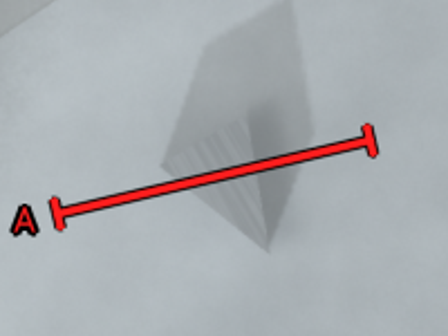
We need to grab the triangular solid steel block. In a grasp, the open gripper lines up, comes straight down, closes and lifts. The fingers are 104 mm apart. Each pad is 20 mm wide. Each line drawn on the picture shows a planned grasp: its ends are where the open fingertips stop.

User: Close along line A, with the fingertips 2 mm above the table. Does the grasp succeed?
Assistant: Yes
